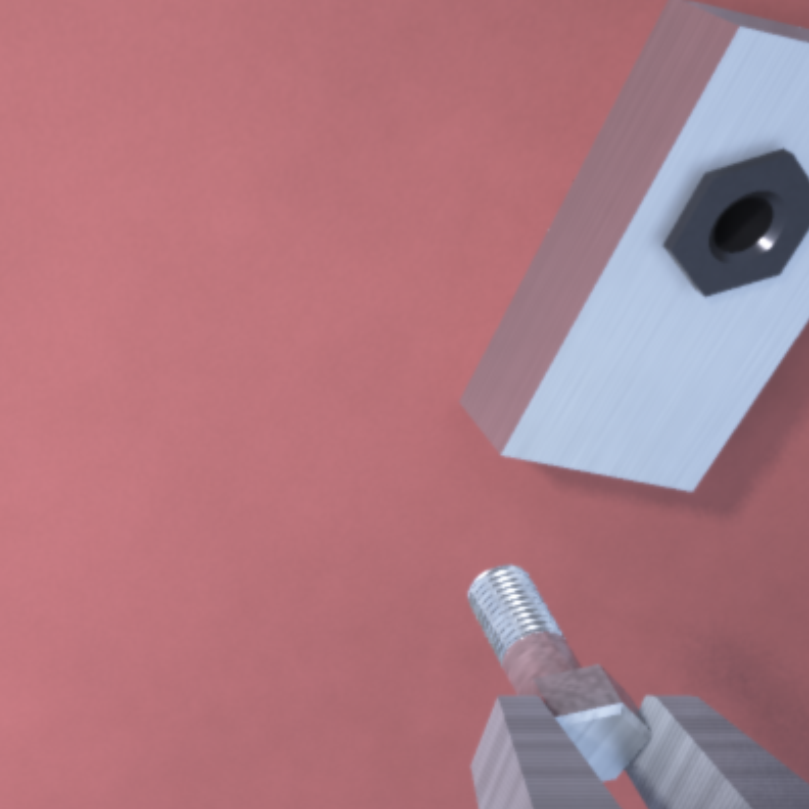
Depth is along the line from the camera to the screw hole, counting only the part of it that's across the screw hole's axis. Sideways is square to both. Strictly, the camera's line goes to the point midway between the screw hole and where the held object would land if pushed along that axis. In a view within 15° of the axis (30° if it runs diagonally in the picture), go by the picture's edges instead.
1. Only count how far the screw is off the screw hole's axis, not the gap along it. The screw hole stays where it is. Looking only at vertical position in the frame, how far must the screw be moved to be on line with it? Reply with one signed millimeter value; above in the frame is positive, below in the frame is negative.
+39.2 mm

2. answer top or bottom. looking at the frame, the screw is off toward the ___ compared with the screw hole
bottom

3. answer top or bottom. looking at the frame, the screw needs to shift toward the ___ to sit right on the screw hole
top

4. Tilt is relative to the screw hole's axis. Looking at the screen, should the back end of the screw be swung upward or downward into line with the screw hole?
upward

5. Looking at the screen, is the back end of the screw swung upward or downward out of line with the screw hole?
downward

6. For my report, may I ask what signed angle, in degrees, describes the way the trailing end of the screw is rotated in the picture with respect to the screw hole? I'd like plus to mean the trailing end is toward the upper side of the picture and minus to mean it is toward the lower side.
-4°

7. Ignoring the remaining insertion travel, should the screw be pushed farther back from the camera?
Yes.

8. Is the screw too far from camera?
No

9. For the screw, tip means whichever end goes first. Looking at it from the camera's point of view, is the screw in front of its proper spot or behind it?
front
